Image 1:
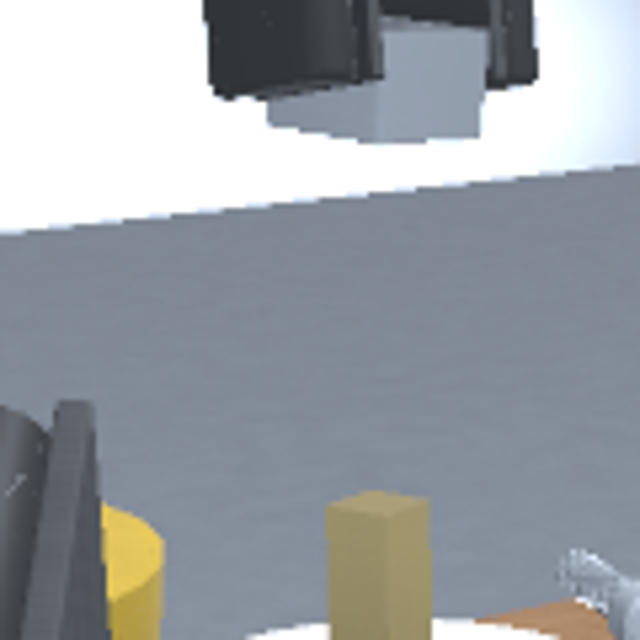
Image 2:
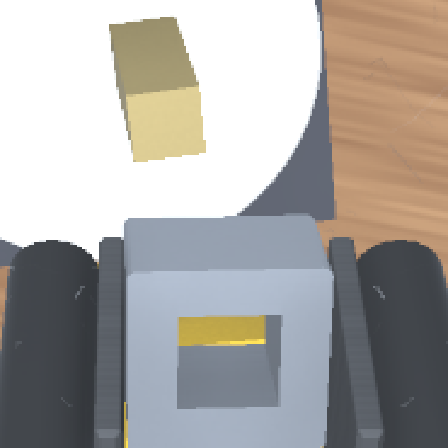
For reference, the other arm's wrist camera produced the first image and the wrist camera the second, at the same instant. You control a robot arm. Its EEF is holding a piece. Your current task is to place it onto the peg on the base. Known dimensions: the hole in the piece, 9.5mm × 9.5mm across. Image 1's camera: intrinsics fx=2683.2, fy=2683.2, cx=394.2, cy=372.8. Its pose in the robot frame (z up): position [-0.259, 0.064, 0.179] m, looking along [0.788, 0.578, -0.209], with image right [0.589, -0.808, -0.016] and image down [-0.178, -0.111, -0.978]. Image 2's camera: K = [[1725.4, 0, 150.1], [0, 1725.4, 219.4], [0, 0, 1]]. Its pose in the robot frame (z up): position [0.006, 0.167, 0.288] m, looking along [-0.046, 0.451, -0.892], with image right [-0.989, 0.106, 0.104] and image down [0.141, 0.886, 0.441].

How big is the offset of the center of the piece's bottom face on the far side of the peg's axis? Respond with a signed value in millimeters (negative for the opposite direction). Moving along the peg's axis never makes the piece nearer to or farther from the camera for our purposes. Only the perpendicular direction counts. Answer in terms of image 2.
-0.2

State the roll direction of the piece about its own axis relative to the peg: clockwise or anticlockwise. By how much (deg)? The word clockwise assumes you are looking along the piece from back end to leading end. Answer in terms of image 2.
clockwise, 6°

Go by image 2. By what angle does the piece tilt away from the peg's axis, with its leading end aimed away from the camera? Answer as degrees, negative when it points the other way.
4

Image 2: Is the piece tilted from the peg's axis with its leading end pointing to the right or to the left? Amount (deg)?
right, 2°

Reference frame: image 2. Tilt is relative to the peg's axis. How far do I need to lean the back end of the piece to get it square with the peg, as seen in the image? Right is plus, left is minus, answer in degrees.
2°

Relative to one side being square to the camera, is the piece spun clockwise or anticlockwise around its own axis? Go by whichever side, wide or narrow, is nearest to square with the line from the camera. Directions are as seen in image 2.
clockwise

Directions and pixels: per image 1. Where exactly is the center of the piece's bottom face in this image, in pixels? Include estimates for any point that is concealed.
(372, 132)

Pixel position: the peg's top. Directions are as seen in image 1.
(378, 502)

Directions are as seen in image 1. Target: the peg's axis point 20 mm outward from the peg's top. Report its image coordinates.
(375, 340)

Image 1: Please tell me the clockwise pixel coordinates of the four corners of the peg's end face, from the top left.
(325, 505), (370, 489), (430, 499), (386, 516)

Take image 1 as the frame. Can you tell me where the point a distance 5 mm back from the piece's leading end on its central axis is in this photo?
(375, 89)

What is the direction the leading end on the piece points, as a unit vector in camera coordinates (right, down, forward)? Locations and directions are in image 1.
[-0.07, 0.98, 0.20]

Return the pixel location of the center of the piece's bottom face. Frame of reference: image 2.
(217, 302)

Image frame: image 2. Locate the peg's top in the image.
(166, 125)

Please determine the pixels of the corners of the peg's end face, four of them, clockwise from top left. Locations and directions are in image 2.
(125, 96), (199, 85), (206, 153), (134, 163)

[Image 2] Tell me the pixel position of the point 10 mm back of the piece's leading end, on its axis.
(226, 348)

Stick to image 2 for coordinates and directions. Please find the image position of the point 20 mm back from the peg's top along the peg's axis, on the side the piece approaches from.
(186, 195)

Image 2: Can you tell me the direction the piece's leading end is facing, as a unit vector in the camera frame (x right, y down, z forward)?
[-0.05, -0.39, 0.92]

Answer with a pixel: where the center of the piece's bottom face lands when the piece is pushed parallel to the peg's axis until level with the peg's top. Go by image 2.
(166, 123)

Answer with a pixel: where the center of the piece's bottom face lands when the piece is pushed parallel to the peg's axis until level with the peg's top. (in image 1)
(379, 503)

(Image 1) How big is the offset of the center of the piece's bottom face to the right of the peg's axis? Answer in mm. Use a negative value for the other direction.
0.1
